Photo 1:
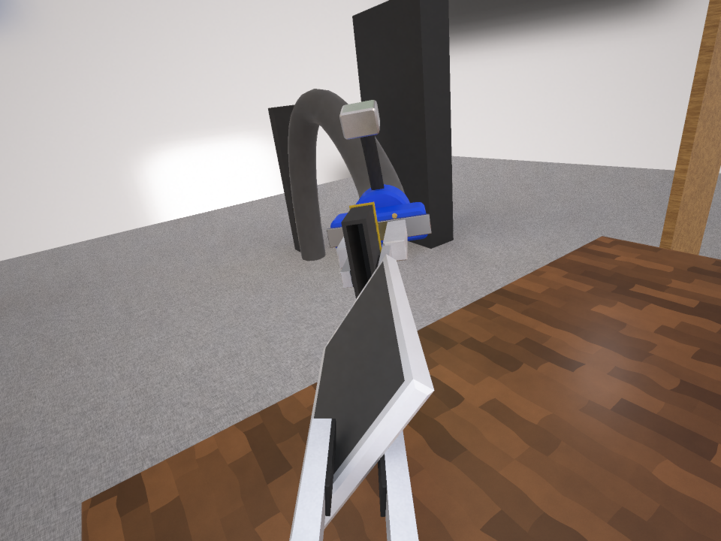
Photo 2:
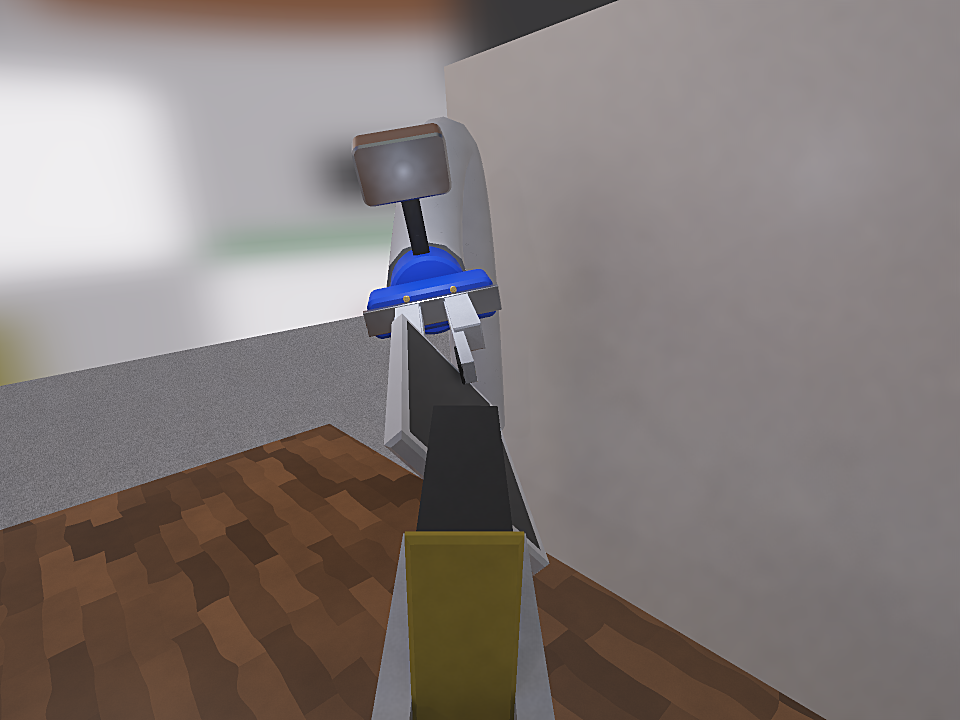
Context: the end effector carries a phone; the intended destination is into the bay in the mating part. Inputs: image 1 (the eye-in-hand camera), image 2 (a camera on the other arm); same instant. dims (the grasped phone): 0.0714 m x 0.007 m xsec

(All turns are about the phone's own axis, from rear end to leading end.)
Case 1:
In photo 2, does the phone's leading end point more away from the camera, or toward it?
Toward
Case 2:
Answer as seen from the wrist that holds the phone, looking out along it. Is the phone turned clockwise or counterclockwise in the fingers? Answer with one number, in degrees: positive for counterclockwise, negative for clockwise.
-31
